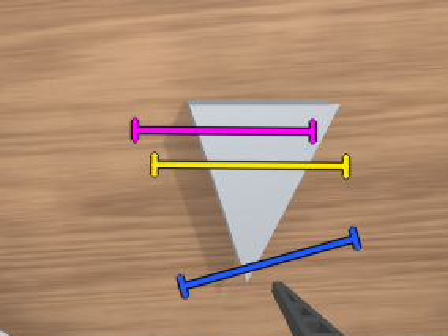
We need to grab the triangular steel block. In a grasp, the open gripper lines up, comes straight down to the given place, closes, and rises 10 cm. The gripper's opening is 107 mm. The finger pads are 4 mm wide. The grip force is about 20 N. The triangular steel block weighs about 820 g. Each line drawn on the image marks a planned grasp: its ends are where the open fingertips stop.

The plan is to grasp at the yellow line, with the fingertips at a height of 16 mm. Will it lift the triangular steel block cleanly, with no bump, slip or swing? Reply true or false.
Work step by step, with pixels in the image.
Open fingertips: [154, 164] and [346, 166]
Way in: clear.
The fingers overlap it by 11 mm from their tips.
Width at the pads: 51 mm
Once gripped, the pads press on it about 20° from head-on.
Weight: about 820 g
Center of mass: [251, 164], 1 mm horizontally from the middle of where it's gripped
The pads can hold that.
Answer: true
